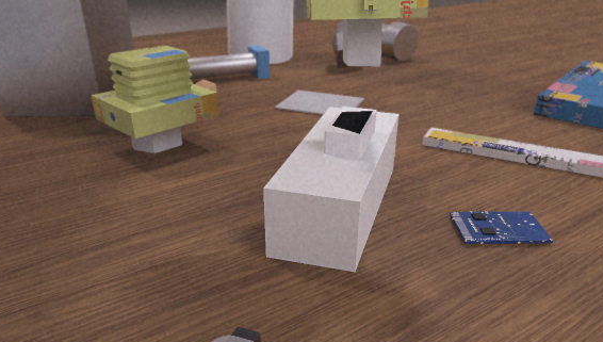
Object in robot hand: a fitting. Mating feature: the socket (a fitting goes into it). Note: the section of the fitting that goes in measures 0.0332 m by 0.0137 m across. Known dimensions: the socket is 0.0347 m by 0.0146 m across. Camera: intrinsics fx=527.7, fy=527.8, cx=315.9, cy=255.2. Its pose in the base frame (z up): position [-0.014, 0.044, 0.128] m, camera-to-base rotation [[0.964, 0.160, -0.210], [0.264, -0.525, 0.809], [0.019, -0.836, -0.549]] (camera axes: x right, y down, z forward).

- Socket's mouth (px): (351, 120)
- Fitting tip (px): (360, 63)
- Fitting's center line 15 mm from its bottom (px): (360, 27)
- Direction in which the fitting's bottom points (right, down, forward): [0.02, 0.90, 0.43]
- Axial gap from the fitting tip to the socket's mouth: 25.8 mm
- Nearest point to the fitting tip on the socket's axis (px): (355, 64)
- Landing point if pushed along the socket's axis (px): (356, 119)
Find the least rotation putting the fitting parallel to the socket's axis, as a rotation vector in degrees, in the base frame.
[7, 4, 0]
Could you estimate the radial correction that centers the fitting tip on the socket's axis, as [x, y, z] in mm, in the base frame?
[-1.9, -2.2, 0.0]
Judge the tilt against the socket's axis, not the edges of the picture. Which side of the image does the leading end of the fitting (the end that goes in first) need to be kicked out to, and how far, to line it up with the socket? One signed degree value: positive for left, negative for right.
3°
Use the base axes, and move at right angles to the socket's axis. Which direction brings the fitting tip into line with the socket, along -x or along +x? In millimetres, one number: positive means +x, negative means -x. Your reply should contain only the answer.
-1.9
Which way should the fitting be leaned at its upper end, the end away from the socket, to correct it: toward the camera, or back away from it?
Toward the camera
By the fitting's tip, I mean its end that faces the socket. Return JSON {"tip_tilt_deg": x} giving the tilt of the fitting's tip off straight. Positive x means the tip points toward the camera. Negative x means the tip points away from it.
{"tip_tilt_deg": 8}
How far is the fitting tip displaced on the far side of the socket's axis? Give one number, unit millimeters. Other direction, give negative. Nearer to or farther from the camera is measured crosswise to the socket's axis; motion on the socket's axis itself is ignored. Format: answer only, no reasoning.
1.8
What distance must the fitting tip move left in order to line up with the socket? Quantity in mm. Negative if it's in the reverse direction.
2.2
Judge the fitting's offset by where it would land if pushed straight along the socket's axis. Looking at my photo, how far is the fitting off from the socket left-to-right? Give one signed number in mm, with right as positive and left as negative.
+2.2 mm
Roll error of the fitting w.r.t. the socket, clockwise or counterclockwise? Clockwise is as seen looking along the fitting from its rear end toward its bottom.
Counterclockwise
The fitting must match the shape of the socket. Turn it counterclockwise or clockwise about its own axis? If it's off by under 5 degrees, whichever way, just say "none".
Clockwise
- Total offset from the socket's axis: 2.9 mm
